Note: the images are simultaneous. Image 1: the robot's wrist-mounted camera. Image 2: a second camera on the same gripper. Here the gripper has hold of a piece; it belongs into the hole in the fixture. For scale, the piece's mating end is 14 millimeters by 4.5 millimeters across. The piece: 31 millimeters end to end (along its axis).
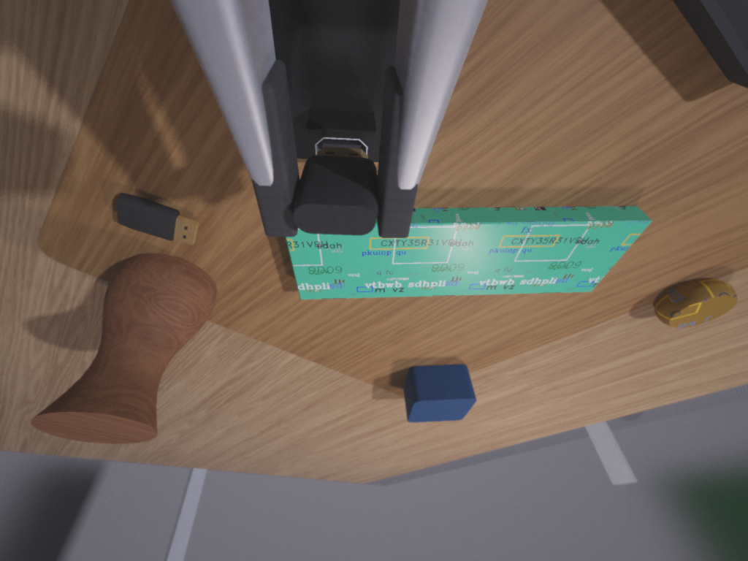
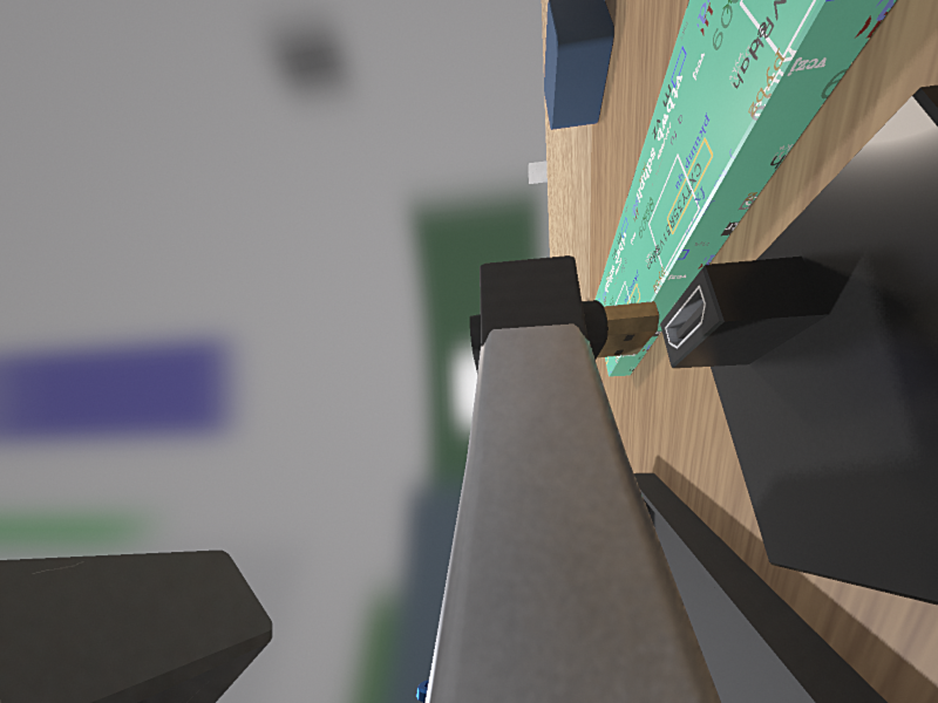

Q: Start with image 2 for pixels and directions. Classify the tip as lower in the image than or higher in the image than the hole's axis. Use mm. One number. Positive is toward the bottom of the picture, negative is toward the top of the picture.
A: 1.3

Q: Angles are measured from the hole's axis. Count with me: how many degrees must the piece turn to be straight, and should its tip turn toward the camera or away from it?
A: 3 degrees, toward the camera.

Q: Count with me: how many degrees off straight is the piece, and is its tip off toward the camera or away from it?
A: 3 degrees, away from the camera.

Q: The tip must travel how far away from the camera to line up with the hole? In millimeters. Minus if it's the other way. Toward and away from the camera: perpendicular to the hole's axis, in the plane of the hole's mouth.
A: 0.2

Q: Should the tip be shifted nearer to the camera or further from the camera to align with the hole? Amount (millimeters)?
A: further, 0.2 mm

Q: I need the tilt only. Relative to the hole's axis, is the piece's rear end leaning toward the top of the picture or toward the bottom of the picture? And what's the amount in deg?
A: down, 2 degrees
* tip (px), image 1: (342, 155)
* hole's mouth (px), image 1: (341, 148)
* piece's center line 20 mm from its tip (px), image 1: (338, 192)
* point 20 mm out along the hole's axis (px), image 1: (340, 185)
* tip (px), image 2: (644, 332)
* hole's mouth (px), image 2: (684, 322)
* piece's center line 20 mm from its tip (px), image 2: (534, 342)
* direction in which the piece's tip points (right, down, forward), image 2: [0.99, -0.09, -0.07]
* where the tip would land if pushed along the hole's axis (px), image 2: (685, 329)
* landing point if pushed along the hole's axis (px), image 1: (343, 144)

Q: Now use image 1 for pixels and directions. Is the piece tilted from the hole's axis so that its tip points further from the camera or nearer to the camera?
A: further
